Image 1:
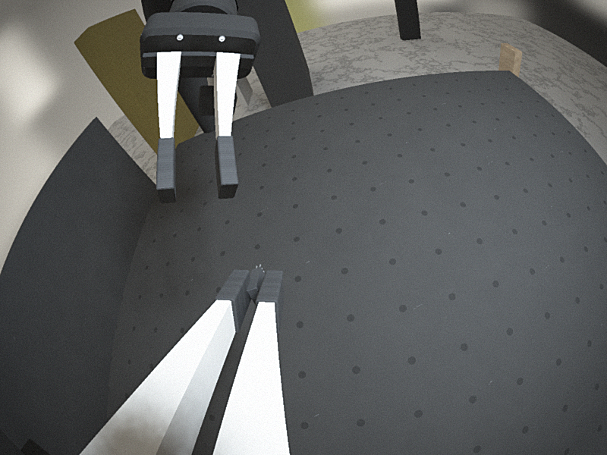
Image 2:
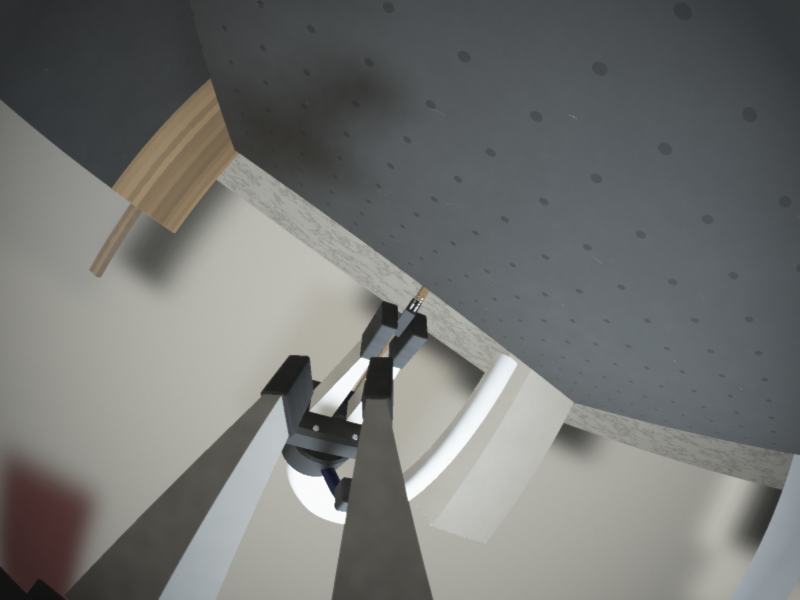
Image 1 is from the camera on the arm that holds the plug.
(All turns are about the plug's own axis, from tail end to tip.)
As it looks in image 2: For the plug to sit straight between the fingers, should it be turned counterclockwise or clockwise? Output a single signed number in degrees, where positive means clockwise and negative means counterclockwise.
-21.9

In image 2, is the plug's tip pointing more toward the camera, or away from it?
Toward
